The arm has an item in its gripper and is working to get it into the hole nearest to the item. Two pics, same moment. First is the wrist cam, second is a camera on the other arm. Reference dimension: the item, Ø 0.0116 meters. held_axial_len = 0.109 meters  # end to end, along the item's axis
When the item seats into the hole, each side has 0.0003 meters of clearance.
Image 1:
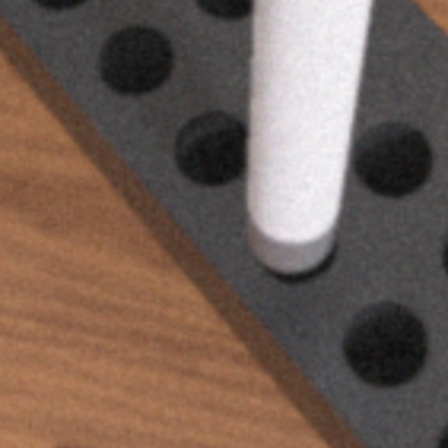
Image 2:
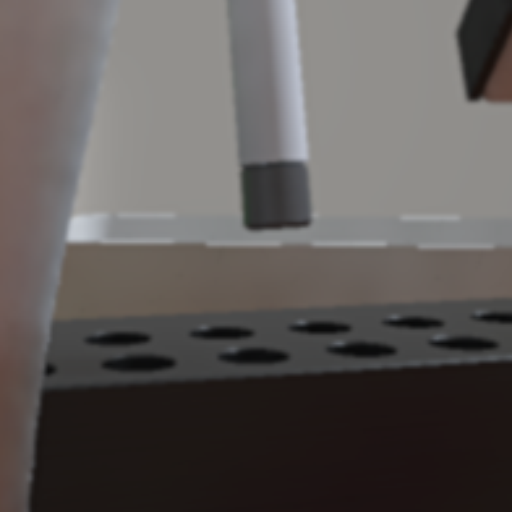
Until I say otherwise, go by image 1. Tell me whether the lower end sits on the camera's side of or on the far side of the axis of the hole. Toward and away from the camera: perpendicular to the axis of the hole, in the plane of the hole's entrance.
camera's side

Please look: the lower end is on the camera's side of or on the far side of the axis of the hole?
camera's side

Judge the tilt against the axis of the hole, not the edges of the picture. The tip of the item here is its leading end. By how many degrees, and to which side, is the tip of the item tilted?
4° to the left

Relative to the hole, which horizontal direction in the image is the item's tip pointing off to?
Left

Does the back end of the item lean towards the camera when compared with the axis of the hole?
no

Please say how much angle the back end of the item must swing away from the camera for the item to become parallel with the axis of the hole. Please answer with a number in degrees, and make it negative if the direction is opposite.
-6
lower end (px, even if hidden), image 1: [290, 232]
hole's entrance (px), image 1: [296, 241]
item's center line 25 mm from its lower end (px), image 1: [297, 150]
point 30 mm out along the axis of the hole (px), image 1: [291, 175]
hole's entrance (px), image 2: [253, 355]
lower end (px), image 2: [278, 229]
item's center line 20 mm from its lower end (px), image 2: [269, 110]
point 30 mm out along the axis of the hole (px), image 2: [252, 176]
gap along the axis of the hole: 21 mm
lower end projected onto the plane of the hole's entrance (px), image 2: [279, 359]
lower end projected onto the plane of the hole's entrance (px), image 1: [293, 274]
